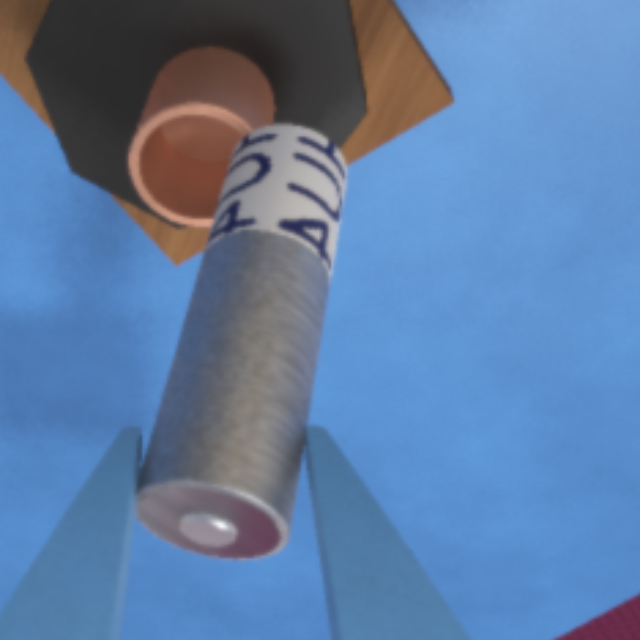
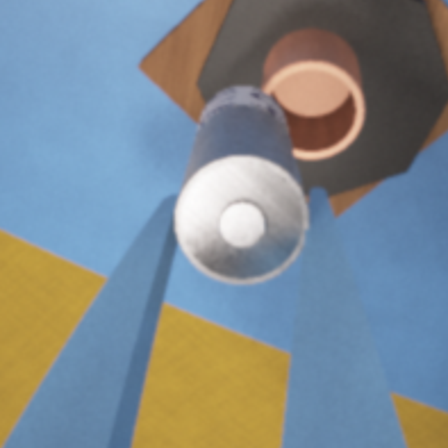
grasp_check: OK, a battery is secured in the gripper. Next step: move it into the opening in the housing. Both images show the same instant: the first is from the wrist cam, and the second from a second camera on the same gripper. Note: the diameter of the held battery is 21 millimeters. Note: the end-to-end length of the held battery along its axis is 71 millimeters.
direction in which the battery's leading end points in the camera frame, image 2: [-0.20, -0.31, 0.93]
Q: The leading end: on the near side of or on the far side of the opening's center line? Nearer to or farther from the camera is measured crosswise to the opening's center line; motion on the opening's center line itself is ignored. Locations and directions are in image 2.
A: far side
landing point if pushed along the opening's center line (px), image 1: [289, 163]
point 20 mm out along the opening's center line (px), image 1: [183, 227]
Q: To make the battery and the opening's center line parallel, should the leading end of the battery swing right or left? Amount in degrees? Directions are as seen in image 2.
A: right, 3 degrees
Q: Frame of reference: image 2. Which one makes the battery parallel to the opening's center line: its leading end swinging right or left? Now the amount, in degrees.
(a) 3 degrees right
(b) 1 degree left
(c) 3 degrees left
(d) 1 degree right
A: a
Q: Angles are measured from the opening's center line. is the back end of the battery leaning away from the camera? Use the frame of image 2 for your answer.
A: no
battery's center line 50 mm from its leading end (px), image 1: [237, 398]
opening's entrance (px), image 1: [197, 168]
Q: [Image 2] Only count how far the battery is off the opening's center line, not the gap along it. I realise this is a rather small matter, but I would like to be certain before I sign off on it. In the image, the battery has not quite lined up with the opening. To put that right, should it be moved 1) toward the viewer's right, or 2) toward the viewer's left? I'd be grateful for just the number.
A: 1
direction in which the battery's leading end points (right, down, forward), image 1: [0.21, -0.75, 0.63]
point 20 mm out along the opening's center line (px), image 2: [311, 148]
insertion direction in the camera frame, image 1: [0.12, -0.61, 0.79]
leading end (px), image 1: [288, 170]
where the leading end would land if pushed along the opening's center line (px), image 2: [243, 124]
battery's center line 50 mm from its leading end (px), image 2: [242, 186]
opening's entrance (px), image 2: [311, 111]
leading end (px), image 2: [242, 129]
